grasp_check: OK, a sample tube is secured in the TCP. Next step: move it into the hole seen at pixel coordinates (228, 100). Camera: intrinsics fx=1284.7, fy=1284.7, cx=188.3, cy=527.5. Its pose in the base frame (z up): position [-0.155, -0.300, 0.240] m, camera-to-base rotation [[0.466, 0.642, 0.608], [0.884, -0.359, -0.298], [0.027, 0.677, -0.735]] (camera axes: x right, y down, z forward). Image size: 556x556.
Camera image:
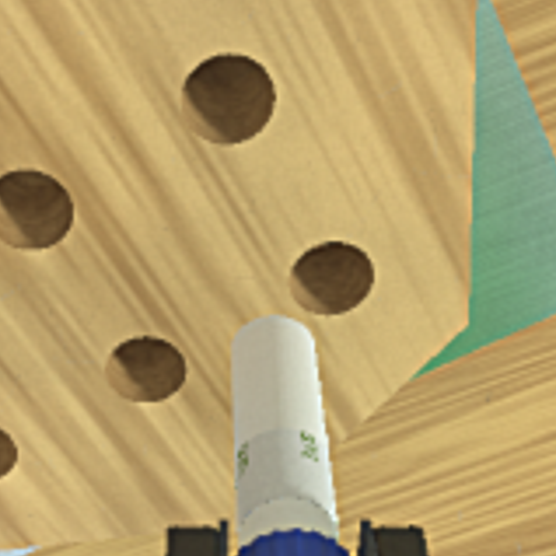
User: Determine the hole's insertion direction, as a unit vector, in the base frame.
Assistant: [0.00, 0.00, -1.00]
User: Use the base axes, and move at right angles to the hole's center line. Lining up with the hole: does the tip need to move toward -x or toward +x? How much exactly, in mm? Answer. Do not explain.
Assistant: 17 mm -x
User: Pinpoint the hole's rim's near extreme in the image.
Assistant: [222, 53]
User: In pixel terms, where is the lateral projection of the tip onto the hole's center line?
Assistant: [244, 243]
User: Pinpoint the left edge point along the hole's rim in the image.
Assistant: [181, 107]
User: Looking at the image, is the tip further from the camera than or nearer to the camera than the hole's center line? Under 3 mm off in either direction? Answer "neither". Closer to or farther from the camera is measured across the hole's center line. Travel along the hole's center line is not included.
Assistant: further
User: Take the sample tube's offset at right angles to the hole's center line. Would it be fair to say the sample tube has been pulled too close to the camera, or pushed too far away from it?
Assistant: pushed
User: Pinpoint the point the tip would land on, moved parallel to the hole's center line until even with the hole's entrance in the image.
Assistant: [252, 195]
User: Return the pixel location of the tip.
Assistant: [272, 347]
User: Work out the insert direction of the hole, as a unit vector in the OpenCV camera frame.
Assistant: [-0.03, -0.68, 0.74]
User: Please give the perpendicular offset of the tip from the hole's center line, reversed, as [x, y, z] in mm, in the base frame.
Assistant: [-17.1, 4.0, 0.0]
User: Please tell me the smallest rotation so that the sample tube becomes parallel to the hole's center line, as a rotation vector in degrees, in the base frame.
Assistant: [-1, 1, 0]
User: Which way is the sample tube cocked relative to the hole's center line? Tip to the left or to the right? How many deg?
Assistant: 2 degrees right
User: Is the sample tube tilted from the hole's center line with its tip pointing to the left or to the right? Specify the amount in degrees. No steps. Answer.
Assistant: 2 degrees right
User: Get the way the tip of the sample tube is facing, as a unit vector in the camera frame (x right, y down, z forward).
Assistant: [0.00, -0.68, 0.74]
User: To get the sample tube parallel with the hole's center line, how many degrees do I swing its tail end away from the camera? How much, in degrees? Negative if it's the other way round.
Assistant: 0
